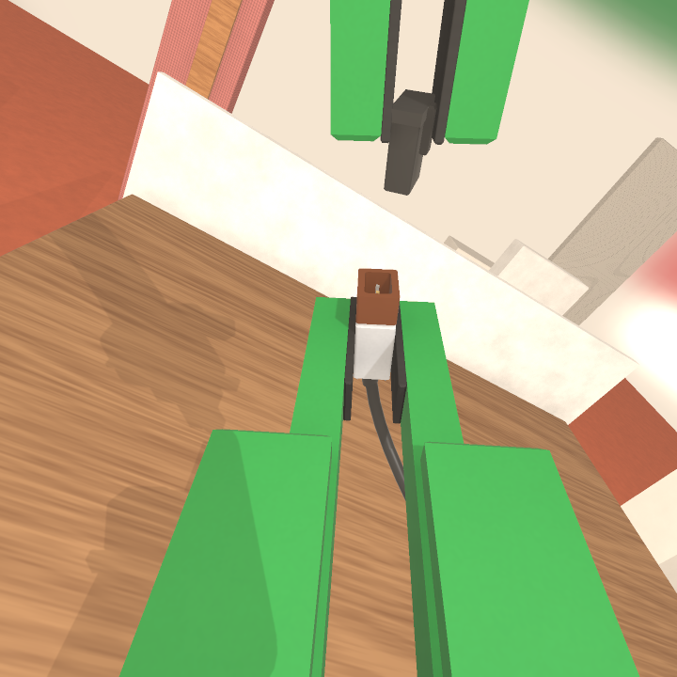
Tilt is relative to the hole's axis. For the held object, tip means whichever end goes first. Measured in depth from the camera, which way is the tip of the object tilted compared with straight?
Away from the camera
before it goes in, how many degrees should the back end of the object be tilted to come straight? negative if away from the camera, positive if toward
-10°
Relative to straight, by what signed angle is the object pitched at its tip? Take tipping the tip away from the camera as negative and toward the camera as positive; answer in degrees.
-10°
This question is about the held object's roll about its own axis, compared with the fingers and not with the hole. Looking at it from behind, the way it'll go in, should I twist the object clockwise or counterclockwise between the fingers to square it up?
counterclockwise
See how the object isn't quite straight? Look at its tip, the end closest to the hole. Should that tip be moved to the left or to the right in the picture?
Right
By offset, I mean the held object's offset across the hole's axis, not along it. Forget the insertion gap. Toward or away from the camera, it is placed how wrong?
Too far away from the camera
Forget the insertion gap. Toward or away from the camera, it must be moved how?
Toward the camera
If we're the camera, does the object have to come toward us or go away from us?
toward us
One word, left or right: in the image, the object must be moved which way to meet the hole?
left
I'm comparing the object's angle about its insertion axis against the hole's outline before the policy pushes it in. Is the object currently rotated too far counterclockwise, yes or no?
No.
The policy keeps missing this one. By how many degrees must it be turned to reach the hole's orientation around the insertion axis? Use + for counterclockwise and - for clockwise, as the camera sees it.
18°
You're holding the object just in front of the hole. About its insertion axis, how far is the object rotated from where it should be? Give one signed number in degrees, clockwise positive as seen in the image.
+18°
